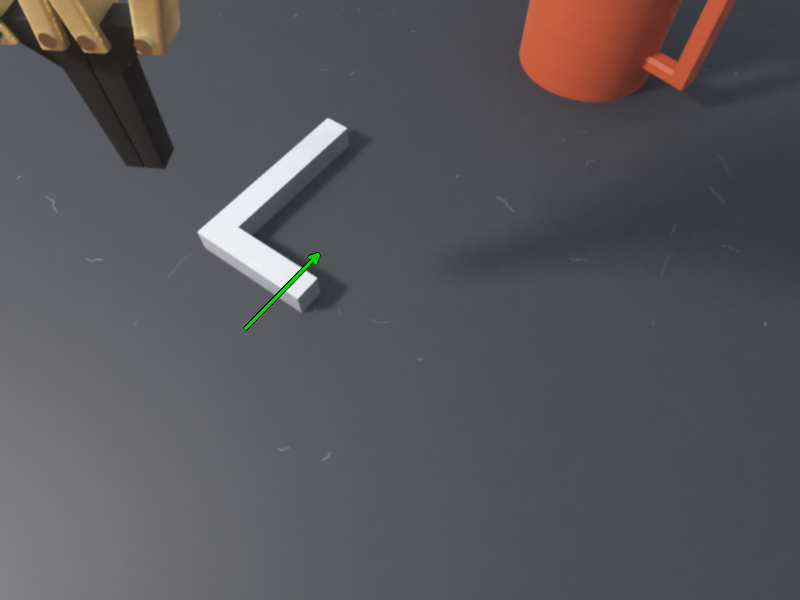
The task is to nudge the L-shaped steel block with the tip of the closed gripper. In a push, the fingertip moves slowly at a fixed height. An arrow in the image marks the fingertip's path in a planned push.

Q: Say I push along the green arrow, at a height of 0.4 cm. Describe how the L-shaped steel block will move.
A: It slides, and turns counterclockwise by about 25° (seen from above).
